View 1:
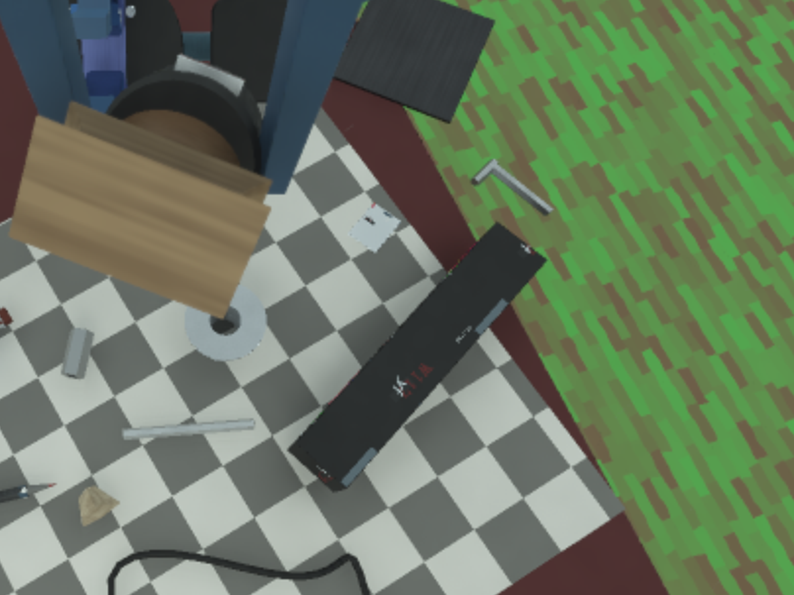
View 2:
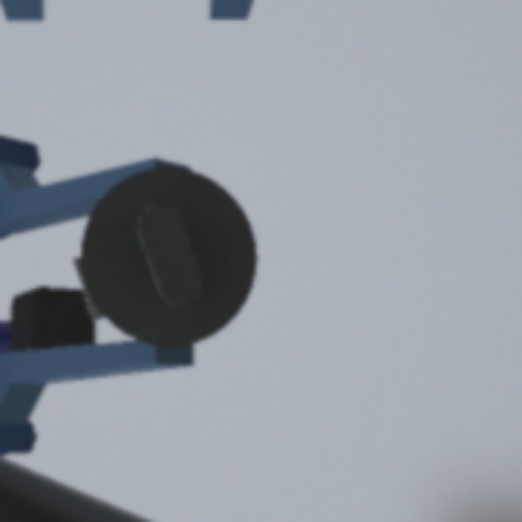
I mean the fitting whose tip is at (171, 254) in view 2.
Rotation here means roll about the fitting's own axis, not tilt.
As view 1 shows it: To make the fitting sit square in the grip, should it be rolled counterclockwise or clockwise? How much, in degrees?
counterclockwise, 20 deg
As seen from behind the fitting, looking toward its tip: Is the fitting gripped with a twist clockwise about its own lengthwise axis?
yes
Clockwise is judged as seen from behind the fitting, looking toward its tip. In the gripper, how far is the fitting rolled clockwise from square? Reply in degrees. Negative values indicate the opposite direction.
20
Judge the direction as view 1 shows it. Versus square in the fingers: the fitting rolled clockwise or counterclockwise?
clockwise
